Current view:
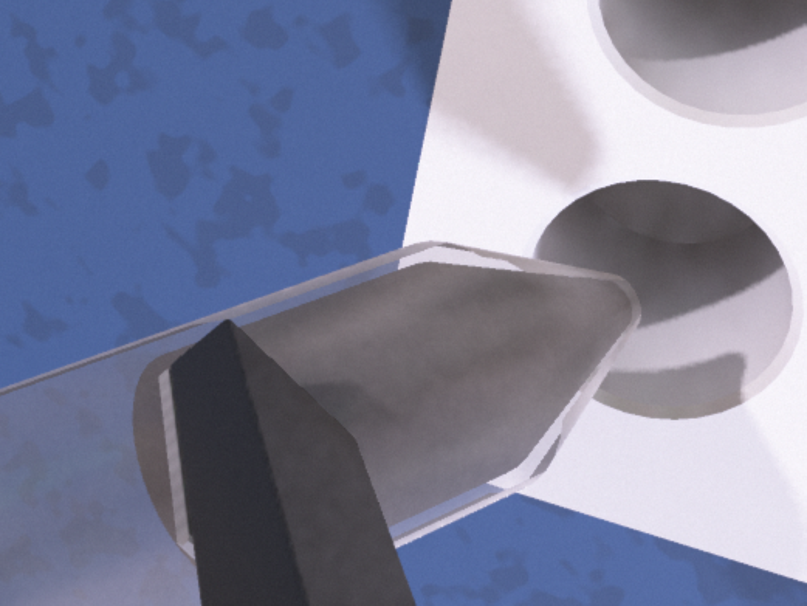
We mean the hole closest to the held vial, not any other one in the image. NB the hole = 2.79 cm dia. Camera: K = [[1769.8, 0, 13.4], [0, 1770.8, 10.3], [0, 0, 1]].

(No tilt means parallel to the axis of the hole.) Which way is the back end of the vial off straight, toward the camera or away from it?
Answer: Away from the camera, by 2°.
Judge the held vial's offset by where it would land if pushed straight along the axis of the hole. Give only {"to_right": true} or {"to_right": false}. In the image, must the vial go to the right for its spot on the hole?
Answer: {"to_right": true}
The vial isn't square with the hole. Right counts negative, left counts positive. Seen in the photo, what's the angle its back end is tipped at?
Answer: 34°
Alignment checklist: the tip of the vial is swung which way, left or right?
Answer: right
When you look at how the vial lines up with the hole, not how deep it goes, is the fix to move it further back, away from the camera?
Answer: Yes
